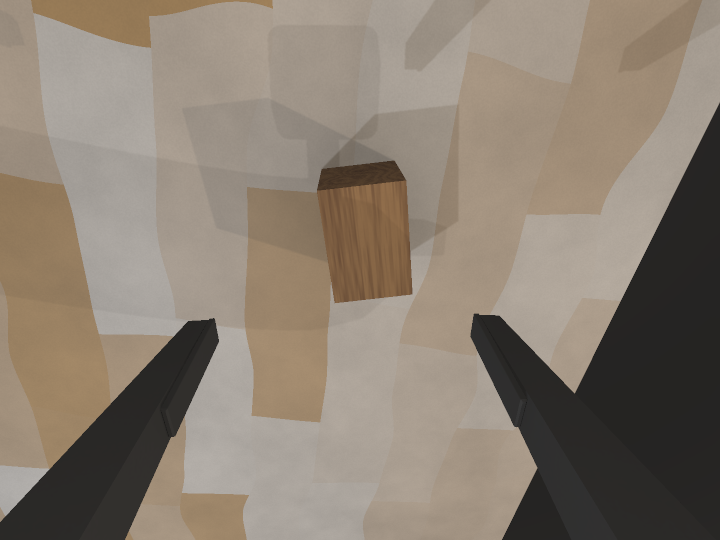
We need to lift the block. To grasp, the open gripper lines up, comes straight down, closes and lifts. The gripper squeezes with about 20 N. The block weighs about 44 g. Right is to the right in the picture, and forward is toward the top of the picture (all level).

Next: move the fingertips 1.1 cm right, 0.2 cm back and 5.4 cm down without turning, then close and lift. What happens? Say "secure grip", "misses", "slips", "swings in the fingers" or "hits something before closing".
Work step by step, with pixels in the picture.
Open fingertips: [284, 254] and [458, 252]
Their height above the table: 4.9 cm
Way in: clear.
Between the pads: nothing. They close 0.9 cm short of it.
Answer: misses

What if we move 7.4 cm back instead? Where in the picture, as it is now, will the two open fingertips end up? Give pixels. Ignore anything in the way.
[250, 501] and [445, 494]

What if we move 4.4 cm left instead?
[50, 333] and [311, 328]

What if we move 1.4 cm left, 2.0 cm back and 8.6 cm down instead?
[244, 262] and [387, 261]

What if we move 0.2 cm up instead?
[215, 333] and [473, 328]

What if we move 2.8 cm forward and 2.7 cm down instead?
[228, 202] and [457, 200]

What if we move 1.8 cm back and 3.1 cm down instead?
[249, 320] and [441, 317]

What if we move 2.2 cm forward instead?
[202, 254] and [482, 251]

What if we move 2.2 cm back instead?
[229, 391] and [462, 385]
